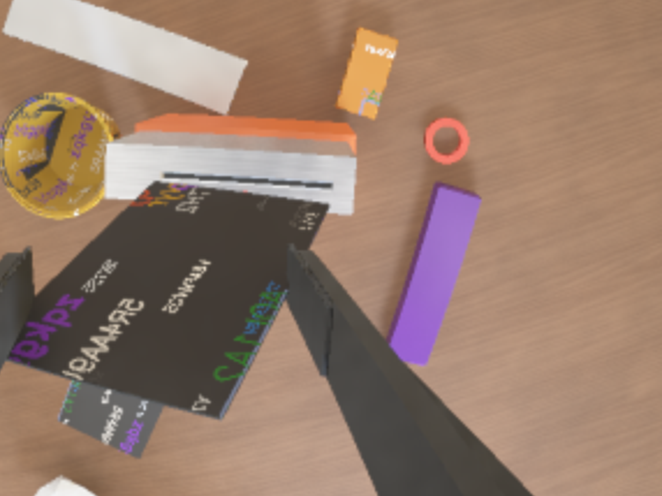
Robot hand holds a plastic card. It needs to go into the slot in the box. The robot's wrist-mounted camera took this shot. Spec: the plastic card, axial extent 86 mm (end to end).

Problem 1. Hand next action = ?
Tilt the plastic card's back end 12 degrees right and 16 degrees up in the image, pivoting on its tip. Then push it straight in.
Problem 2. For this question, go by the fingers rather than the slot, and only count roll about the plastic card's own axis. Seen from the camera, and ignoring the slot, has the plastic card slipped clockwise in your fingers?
No
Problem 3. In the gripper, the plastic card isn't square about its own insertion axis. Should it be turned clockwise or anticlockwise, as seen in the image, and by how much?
clockwise, 4°
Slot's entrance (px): (246, 180)
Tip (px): (238, 192)
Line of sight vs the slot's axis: 11 degrees
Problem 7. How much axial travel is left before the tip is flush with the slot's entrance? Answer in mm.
Hard to tell when looking along the axis: probably 19 to 41 mm. A side view would help.
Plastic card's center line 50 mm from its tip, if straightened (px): (213, 233)
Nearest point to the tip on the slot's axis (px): (238, 192)
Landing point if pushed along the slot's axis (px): (246, 180)
